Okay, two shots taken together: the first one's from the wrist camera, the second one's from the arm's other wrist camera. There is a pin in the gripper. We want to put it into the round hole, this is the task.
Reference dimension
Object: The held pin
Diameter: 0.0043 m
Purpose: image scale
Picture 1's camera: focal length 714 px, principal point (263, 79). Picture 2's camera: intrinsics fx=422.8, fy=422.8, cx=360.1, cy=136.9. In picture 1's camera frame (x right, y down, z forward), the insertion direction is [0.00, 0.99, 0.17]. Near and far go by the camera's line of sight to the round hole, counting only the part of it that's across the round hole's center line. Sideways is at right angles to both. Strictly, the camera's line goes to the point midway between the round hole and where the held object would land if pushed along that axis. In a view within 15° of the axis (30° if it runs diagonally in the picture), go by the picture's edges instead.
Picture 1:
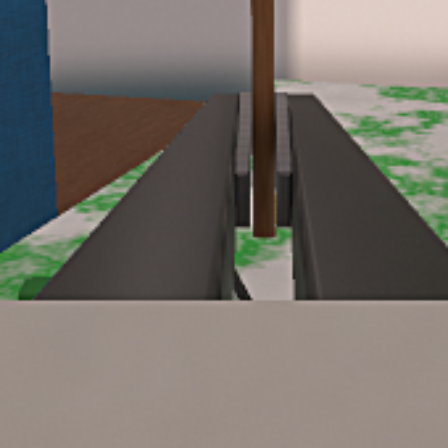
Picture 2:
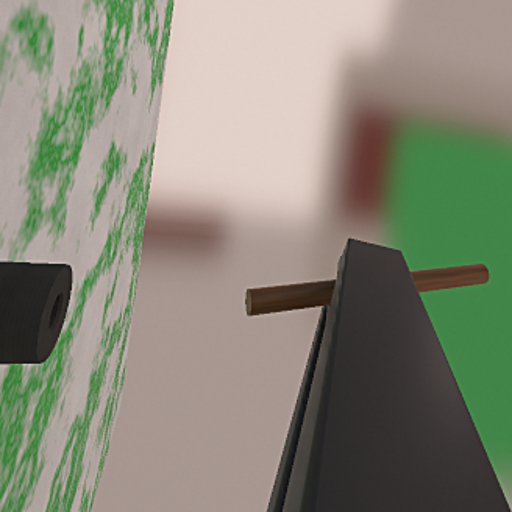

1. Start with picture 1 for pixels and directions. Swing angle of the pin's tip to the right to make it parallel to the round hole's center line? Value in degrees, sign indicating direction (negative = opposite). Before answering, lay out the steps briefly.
Tip at (264, 235)
30 mm back along its center line: (263, 74)
If it were straight, that would be at (264, 76)
The difference has a component of 2.0 px to the left
At about 5.49 px/mm, that's 2.0 / 5.49 = 0.4 mm
Its back end leans asin(0.4 / 30) = 1° that way, so its tip points to the right
So: -1

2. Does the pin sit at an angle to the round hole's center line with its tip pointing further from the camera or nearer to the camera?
Nearer

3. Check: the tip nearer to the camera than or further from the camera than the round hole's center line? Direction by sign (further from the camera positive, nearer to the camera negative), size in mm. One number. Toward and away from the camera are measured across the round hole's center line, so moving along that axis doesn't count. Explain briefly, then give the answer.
Picture 1: tip at (264, 235), round hole at (283, 369)
Picture 2: tip at (248, 302), round hole at (56, 311)
Let g be the gap along the axis, d the offset away from picture 1's camera, and s the offset to the right in picture 1
s ≈ -3.7 mm
In picture 1 it looks 23.0 mm out along the axis: 0.85 g + 0.53 d + 0.01 s = 23.0
In picture 2 it looks -1.8 mm across the axis (down is positive): -0.79 d + 0.62 s = -1.8
Solving: g = 27.5 mm, d = -0.6 mm
So: -0.6

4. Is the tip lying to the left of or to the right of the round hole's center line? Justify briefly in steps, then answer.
Tip at (264, 235), round hole at (283, 369)
Gap along the axis ≈ 27.5 mm
Pushed straight in, it lands at (264, 371)
Its miss has a component of 19.4 px to the left
Scale that way ≈ 5.18 px/mm
Offset = 19.4 / 5.18 = 3.7 mm
So: Left
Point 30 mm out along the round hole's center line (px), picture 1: (284, 222)
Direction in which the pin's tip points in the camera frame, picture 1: [0.01, 1.00, 0.01]
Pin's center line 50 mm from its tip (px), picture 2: (477, 274)
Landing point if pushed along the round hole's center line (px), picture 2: (53, 298)

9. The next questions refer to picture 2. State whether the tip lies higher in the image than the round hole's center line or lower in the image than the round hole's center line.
Higher

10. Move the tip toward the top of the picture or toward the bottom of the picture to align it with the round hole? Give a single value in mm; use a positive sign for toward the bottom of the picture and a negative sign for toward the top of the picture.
1.8

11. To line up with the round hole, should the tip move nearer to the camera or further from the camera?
Further

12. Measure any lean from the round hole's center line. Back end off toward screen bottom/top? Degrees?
Toward screen top, 8°

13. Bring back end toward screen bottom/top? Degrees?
Toward screen bottom, 8°
